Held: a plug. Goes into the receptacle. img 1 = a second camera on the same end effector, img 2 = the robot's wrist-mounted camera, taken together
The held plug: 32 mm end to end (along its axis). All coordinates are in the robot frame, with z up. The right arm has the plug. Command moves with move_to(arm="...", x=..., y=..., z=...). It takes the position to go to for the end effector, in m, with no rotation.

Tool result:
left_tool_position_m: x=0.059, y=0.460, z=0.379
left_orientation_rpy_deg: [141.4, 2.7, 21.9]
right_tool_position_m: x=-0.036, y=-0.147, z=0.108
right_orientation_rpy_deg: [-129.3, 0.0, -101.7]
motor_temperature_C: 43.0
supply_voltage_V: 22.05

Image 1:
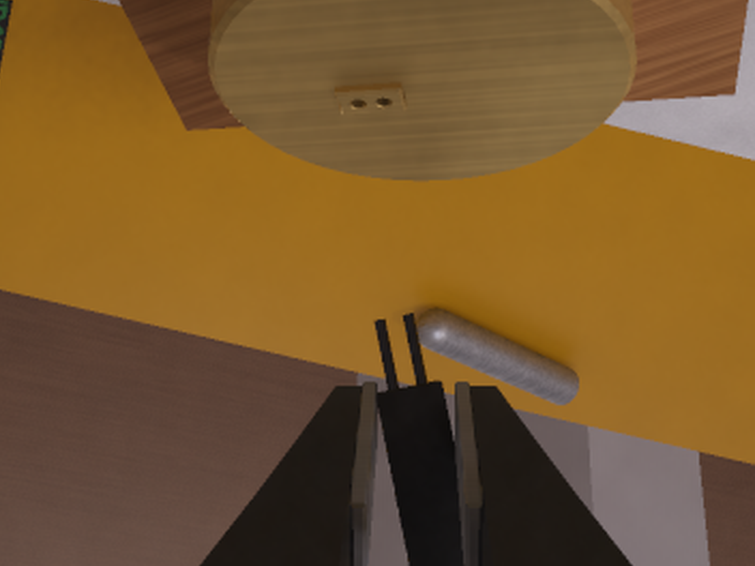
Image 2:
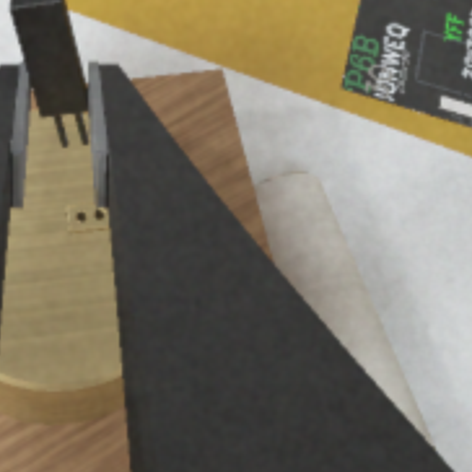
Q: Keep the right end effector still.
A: move_to(arm="right", x=-0.036, y=-0.147, z=0.108)
